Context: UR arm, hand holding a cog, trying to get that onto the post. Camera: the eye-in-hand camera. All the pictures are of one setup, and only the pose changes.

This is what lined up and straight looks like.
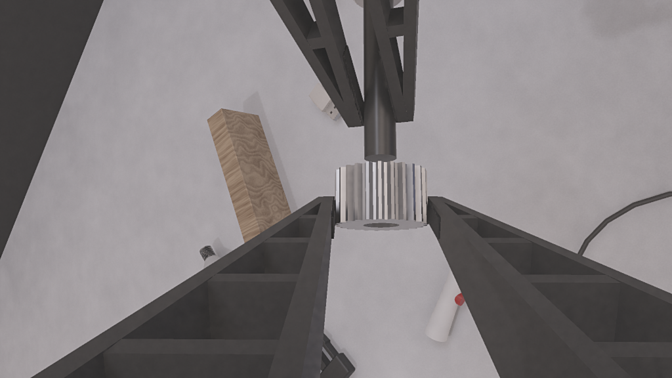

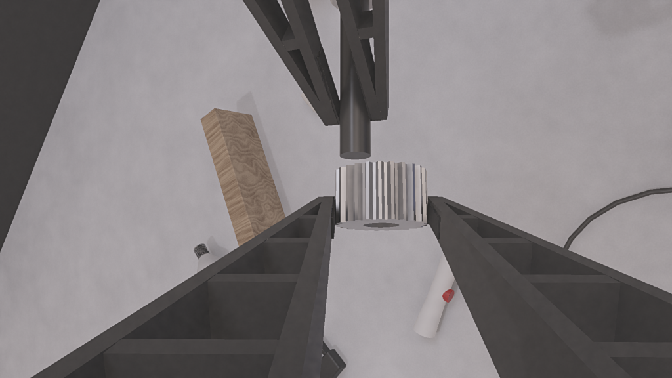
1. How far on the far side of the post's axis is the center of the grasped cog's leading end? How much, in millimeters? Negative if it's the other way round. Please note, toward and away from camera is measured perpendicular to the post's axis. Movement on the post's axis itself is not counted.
-4.7
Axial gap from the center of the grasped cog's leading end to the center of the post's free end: 6.1 mm

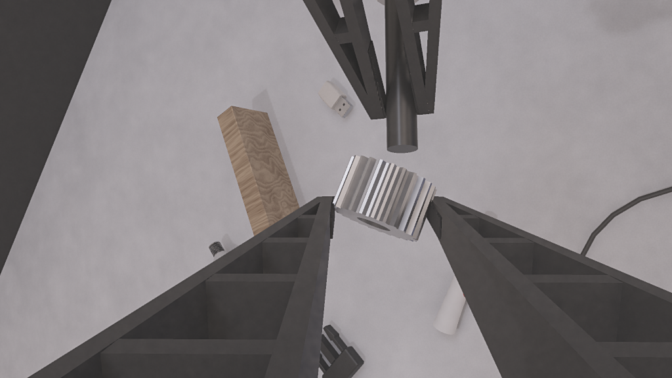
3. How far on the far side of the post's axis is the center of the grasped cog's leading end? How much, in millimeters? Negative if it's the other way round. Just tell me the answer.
-6.4
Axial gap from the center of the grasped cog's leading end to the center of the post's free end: 9.1 mm

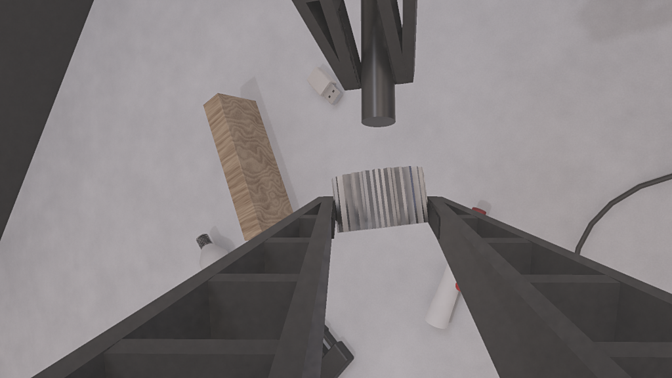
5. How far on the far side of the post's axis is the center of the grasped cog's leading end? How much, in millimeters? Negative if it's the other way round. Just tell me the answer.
8.4
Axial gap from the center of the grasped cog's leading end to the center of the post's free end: 12.4 mm

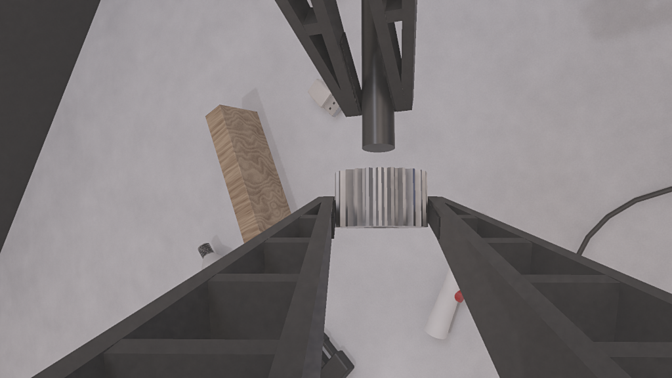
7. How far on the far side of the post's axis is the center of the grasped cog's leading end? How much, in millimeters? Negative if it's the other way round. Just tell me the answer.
2.6
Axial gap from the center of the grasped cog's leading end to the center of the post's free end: 6.6 mm

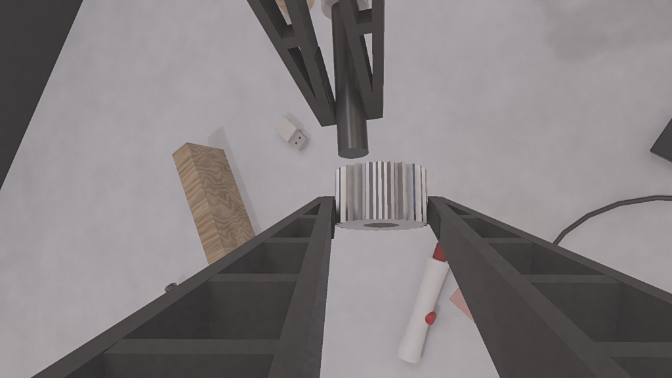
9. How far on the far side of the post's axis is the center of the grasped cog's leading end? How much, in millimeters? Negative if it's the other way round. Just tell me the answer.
-6.1
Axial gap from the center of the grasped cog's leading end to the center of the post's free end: 8.4 mm

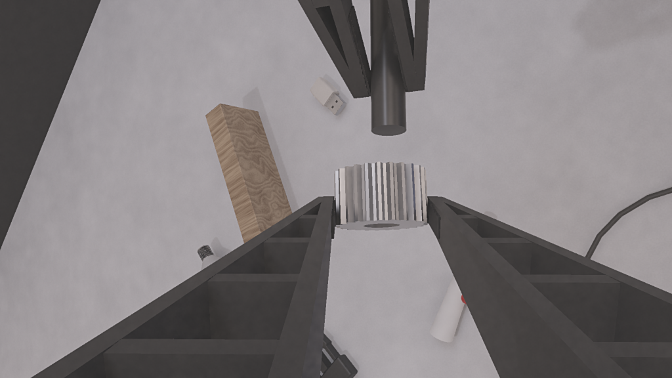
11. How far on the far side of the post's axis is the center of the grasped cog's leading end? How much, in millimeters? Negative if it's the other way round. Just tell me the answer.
12.3
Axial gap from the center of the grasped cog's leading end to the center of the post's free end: 8.1 mm

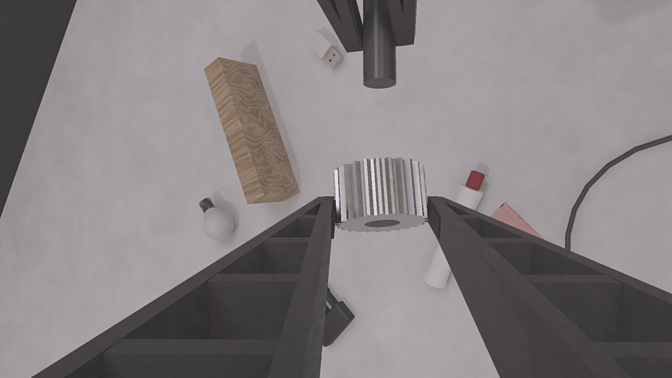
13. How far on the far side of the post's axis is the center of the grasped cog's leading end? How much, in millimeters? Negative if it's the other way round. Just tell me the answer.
6.6
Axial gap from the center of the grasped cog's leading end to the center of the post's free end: 23.4 mm
